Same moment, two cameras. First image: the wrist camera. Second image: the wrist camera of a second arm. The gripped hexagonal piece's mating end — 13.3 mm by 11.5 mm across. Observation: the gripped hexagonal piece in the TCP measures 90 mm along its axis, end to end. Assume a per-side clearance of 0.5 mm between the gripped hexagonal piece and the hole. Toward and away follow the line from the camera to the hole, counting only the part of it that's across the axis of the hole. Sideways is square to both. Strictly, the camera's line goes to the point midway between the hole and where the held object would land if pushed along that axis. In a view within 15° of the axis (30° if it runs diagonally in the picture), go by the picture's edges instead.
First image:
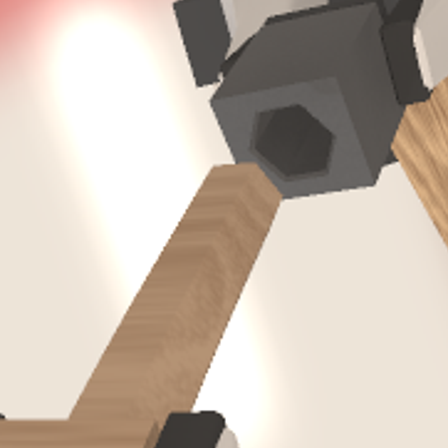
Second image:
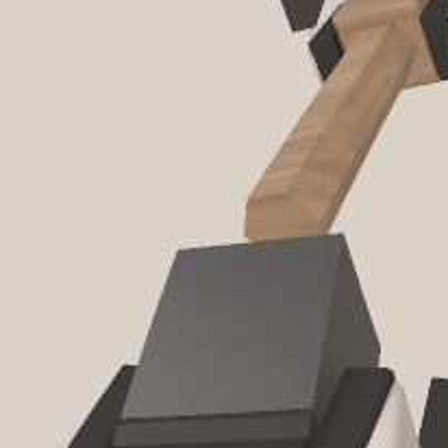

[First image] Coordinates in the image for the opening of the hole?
(291, 143)

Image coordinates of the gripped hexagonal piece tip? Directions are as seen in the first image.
(241, 198)

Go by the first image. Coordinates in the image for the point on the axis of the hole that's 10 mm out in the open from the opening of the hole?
(273, 178)

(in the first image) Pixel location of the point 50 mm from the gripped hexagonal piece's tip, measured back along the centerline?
(136, 409)

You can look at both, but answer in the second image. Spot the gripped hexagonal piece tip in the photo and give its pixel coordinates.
(281, 228)

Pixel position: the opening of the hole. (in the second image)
(281, 300)

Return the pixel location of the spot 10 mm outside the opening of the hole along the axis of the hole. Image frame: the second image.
(293, 249)

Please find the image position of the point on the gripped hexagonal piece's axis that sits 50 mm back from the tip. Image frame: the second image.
(369, 78)

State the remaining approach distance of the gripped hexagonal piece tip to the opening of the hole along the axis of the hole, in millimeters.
16 mm

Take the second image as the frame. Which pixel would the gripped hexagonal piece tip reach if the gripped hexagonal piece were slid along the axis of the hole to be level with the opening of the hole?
(260, 307)

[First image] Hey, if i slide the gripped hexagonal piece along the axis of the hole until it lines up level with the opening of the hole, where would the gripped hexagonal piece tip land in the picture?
(272, 141)

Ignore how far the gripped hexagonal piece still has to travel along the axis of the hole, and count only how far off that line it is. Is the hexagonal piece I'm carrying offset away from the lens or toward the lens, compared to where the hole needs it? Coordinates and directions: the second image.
It's offset away from the lens.

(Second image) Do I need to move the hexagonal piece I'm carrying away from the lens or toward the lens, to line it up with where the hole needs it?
I need to move it toward the lens.

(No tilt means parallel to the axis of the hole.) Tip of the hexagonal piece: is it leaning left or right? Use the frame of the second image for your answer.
Left.

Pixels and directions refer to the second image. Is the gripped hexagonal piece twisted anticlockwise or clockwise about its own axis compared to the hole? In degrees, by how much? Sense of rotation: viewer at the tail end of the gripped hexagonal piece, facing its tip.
Clockwise, 9°

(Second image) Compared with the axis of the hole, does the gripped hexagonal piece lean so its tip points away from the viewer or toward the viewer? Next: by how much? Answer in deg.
Toward, 2°

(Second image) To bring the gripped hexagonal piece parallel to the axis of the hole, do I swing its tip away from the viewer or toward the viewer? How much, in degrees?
Away, 2°
